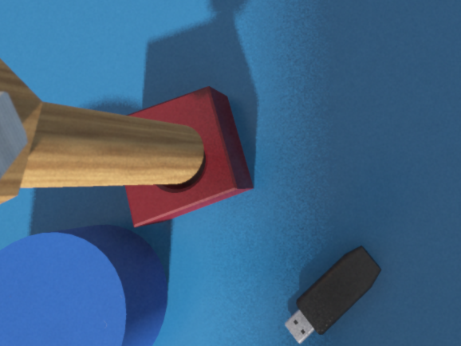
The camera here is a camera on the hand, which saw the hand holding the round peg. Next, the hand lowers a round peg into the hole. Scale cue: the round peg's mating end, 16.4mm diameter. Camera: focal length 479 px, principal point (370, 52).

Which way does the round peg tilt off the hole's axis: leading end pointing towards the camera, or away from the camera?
Towards
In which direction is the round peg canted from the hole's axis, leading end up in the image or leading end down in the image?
Up
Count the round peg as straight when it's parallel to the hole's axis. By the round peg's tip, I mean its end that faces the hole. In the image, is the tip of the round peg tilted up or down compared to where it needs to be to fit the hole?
up
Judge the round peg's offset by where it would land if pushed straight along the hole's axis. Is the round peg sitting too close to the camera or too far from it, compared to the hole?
Too close
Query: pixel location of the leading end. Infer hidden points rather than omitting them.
(182, 154)
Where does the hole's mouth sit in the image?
(177, 161)
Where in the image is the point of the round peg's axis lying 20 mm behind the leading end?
(134, 150)
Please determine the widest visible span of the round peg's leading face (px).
45
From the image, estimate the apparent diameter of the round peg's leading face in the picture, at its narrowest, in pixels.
37
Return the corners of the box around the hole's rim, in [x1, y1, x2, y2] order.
[151, 134, 204, 189]
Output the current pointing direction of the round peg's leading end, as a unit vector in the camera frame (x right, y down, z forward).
[0.22, 0.24, 0.94]
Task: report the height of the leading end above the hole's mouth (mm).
15.9
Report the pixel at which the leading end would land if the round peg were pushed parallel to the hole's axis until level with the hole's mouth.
(201, 157)
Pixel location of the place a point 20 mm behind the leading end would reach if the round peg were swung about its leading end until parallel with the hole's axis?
(149, 149)
